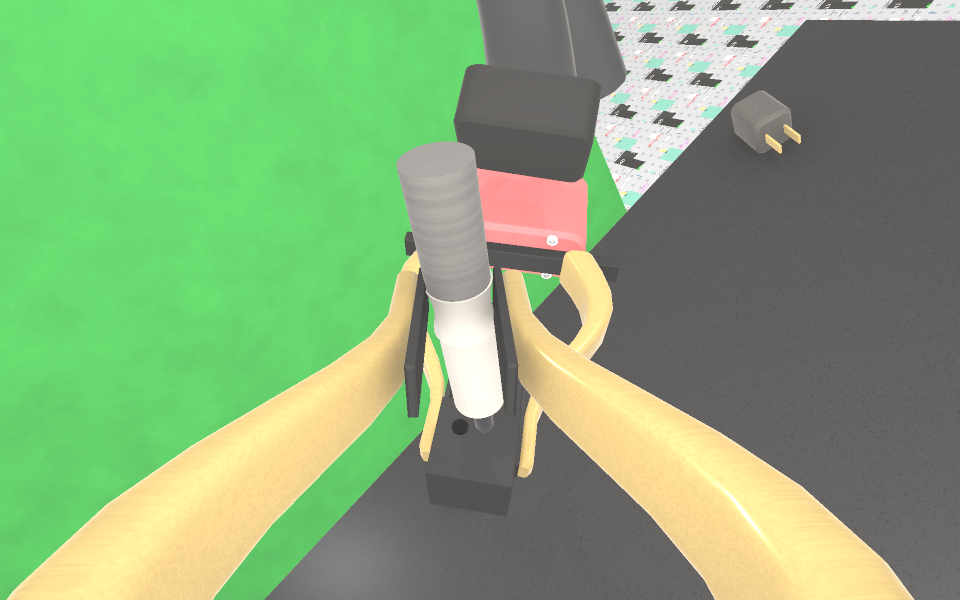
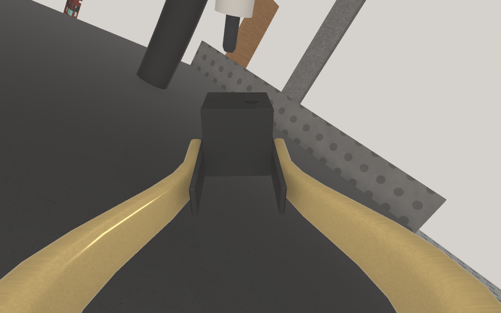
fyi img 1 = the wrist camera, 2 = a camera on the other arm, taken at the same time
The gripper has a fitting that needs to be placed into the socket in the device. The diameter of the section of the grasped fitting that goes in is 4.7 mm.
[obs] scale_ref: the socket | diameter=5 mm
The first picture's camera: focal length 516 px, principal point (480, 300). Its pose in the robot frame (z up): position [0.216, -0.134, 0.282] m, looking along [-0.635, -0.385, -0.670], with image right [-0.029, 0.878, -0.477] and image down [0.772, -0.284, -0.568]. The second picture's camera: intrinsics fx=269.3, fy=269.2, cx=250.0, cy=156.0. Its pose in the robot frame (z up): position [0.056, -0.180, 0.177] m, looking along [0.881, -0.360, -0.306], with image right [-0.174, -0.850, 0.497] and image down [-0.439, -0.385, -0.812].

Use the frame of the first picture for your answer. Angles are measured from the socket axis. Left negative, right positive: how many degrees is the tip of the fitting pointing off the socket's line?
8°
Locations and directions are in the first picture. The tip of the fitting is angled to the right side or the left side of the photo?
It is angled to the right side.
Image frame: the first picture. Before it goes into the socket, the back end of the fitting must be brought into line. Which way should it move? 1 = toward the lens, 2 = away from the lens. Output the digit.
1
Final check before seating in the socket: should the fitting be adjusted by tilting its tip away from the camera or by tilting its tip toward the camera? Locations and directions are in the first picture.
It should be adjusted by tilting its tip 10° away from the camera.
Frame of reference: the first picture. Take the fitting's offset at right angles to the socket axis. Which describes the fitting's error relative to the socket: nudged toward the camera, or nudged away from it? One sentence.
It's nudged toward the camera.
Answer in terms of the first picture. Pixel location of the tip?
(485, 426)
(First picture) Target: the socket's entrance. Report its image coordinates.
(460, 426)
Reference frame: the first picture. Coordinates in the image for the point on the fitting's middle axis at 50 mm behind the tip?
(456, 274)
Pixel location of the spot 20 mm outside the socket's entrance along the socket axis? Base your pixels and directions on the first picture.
(459, 392)
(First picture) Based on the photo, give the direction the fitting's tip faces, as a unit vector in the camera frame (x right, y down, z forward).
[0.12, 0.75, 0.65]
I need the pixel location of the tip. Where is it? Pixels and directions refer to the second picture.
(228, 51)
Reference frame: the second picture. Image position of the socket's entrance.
(251, 101)
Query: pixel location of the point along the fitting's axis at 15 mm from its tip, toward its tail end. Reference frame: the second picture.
(234, 3)
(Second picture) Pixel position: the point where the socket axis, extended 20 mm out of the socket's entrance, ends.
(252, 41)
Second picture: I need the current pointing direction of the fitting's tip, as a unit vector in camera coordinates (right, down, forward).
[-0.18, 0.81, 0.56]
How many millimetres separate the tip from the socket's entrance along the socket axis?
16 mm
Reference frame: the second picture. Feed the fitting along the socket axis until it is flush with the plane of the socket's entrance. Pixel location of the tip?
(229, 97)
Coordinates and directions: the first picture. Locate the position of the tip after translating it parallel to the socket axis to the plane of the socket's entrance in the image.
(483, 452)
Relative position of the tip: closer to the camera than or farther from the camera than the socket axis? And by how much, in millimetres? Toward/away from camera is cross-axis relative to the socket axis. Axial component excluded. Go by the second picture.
farther, 7 mm
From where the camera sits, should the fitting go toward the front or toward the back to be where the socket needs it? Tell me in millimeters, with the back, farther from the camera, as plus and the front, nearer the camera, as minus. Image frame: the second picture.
-7 mm
